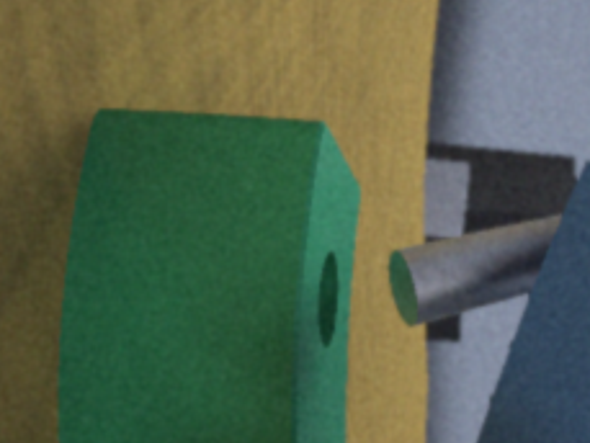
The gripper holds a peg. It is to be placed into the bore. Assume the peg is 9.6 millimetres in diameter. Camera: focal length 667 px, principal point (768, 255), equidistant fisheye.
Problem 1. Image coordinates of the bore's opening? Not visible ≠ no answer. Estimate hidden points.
(328, 299)
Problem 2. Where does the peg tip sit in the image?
(402, 288)
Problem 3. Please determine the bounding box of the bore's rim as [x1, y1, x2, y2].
[318, 250, 338, 347]
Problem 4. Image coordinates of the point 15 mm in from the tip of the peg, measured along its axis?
(503, 263)
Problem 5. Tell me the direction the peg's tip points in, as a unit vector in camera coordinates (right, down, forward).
[-0.61, 0.20, -0.76]
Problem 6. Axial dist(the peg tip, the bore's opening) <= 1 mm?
No
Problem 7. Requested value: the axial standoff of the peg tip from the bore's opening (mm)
9.5
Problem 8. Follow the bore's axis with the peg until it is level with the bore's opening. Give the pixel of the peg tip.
(329, 283)
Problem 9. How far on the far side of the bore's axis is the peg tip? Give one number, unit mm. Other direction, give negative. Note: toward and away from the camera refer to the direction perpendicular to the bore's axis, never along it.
0.0
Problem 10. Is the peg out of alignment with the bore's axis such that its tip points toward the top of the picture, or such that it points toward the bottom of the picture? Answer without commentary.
Down
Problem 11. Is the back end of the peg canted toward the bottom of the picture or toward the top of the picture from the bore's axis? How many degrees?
17° up
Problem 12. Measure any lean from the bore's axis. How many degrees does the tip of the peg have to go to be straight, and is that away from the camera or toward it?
26°, away from the camera
